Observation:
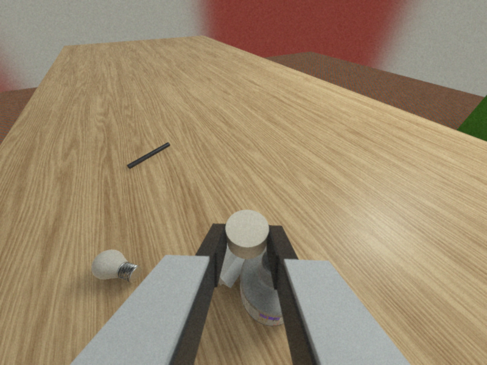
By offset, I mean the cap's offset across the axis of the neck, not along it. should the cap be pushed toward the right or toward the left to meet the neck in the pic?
toward the right
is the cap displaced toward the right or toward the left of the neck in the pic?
toward the left
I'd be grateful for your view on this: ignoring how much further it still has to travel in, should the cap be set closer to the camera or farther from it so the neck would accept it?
closer
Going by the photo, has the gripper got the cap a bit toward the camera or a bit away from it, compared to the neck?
A bit away from the camera, 7 mm.
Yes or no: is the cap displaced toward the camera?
No
